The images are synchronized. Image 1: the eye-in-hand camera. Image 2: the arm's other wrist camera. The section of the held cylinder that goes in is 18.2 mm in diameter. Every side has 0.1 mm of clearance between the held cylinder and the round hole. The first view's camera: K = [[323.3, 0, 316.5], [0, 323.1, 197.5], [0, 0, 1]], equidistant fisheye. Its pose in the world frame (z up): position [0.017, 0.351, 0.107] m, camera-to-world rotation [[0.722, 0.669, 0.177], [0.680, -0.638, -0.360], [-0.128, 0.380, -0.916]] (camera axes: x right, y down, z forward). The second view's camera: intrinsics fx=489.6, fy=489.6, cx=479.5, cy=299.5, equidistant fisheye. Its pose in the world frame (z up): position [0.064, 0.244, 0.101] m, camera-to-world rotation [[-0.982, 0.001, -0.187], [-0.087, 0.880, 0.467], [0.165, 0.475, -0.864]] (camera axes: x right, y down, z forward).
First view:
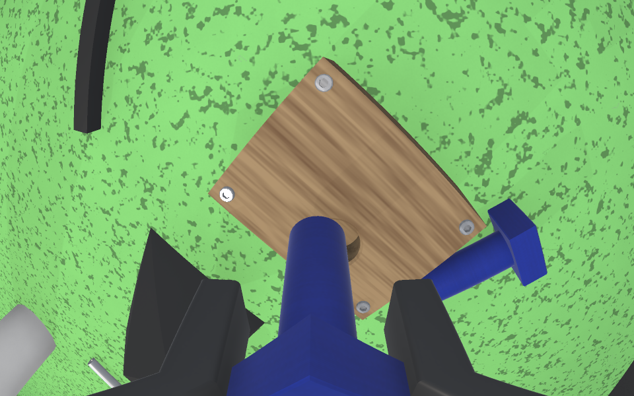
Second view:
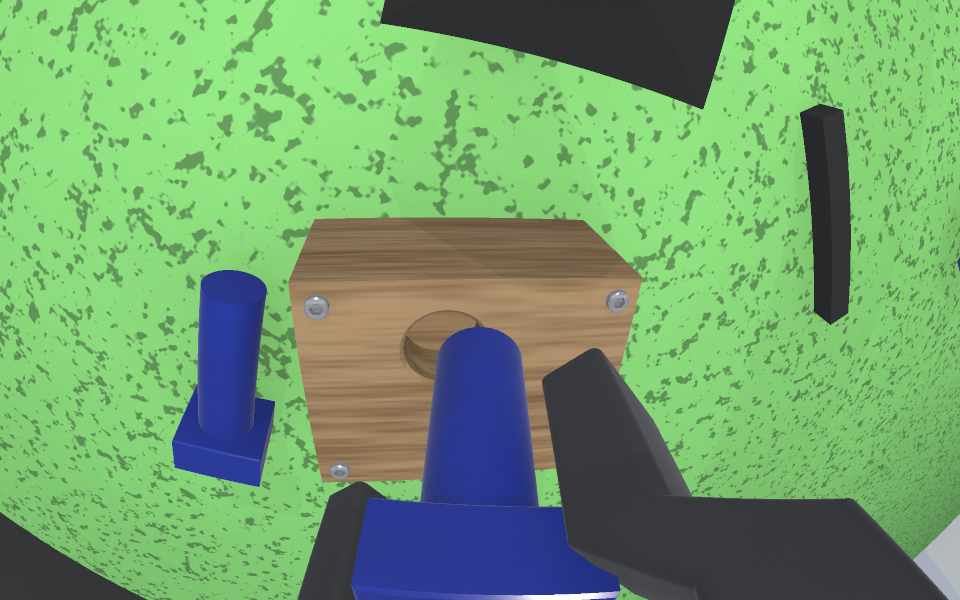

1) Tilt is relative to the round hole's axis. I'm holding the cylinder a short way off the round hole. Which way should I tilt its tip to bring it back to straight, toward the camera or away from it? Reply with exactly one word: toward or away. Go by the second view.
toward
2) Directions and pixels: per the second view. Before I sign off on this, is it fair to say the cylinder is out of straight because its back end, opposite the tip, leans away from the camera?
No
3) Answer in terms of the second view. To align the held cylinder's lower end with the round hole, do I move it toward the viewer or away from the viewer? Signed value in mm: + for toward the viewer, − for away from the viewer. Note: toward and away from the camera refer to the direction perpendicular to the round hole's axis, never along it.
1.7
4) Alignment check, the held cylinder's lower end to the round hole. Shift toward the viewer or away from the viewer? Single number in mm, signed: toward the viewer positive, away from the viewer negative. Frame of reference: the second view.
1.7
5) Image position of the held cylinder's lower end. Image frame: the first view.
(317, 239)
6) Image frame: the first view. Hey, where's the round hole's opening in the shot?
(333, 244)
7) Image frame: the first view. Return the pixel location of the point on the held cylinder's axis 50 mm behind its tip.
(317, 378)
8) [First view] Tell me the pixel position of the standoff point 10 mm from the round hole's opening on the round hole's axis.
(330, 260)
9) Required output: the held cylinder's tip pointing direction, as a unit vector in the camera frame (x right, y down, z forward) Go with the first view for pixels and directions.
[0.00, -0.48, 0.88]
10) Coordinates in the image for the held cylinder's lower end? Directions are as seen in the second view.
(479, 363)
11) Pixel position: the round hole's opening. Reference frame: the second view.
(445, 350)
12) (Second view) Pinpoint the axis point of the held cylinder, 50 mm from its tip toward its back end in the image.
(479, 573)
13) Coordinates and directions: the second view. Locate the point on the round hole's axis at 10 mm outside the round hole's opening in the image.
(450, 377)
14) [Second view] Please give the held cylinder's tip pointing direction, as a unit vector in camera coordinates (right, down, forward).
[0.00, -0.48, 0.88]
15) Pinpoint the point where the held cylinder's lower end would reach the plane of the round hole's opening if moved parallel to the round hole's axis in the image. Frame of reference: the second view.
(475, 349)
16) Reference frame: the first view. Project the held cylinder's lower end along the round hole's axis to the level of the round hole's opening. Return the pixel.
(319, 232)
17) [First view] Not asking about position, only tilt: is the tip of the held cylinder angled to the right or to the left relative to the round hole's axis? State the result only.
left
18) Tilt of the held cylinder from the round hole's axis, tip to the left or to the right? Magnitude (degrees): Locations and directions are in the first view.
left, 8°
